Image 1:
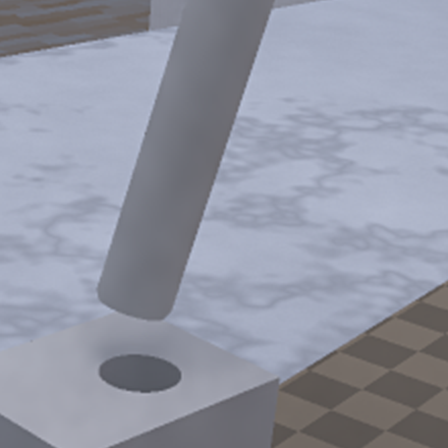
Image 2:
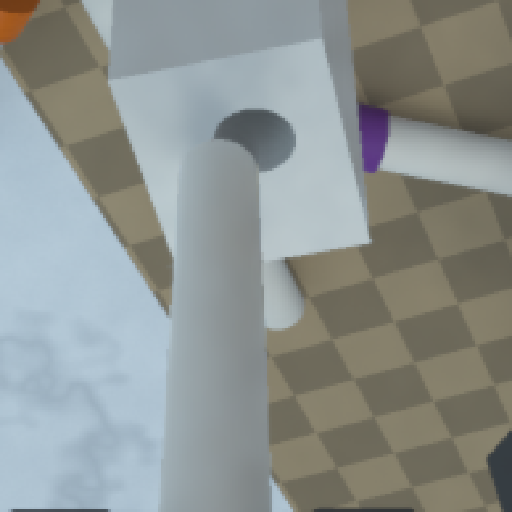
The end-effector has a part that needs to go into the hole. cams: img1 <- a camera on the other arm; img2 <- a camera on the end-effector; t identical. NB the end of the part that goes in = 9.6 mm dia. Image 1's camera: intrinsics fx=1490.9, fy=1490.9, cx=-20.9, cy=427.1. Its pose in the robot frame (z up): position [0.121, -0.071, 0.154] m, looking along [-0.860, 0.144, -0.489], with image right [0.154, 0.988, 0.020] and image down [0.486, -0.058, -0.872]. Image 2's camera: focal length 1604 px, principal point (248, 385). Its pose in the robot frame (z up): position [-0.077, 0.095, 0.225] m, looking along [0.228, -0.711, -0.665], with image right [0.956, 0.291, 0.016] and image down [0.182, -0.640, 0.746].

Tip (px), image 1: (131, 307)
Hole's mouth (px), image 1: (139, 373)
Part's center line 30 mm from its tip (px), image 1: (208, 67)
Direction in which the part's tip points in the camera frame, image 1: [-0.26, 0.89, 0.36]
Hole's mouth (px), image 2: (254, 141)
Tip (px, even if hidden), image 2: (218, 172)
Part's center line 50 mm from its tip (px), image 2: (216, 400)
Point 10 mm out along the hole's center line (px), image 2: (255, 195)
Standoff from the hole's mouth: 7 mm
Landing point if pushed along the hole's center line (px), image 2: (218, 136)
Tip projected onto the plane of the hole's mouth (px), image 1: (127, 357)
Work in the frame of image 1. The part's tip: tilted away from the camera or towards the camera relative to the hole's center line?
Towards
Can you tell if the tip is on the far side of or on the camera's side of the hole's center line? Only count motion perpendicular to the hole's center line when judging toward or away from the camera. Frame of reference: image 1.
Far side
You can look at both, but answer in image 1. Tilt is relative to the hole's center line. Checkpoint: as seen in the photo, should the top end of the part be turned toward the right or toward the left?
left
